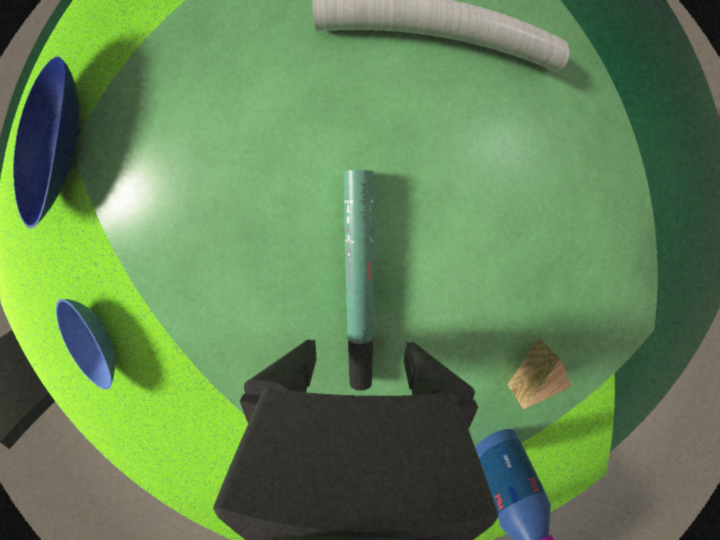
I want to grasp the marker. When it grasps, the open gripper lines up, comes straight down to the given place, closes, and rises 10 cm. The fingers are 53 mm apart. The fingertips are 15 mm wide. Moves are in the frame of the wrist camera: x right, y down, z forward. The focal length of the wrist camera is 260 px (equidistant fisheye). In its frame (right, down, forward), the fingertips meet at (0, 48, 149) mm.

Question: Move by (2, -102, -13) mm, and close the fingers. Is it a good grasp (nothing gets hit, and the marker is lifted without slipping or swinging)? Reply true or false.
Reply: true

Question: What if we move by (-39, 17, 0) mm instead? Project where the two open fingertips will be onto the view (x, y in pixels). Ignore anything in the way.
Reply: (258, 370) and (339, 377)

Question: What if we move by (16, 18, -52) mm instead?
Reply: (335, 423) and (455, 420)

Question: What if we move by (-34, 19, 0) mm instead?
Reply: (265, 374) and (347, 381)

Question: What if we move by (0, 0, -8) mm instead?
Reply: (313, 353) and (406, 355)

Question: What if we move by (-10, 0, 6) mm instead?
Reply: (302, 345) and (387, 349)
